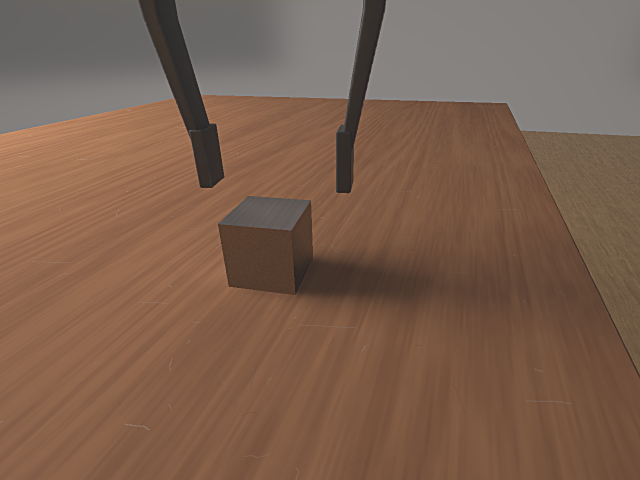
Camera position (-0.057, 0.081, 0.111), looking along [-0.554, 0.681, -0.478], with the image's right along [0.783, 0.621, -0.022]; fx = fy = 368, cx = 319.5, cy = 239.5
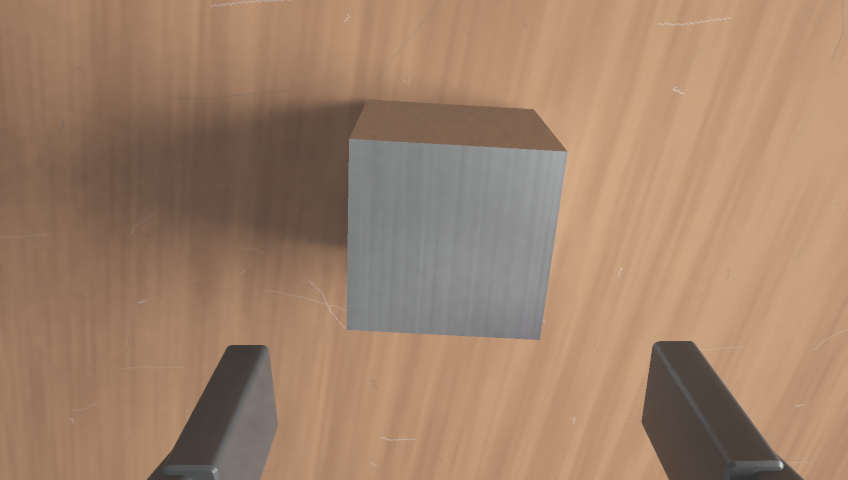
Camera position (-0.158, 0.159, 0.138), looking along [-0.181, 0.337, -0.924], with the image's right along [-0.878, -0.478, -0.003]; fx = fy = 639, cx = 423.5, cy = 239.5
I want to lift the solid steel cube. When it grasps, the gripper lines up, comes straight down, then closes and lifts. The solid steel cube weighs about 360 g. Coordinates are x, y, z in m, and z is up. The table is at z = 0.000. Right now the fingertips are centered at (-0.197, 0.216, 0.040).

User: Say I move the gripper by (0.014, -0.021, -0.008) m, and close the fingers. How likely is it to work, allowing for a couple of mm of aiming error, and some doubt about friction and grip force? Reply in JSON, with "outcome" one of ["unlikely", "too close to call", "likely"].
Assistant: {"outcome": "likely"}

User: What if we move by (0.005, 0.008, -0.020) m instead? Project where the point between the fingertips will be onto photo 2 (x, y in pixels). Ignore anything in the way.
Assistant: (417, 350)

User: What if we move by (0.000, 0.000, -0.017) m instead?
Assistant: (455, 336)
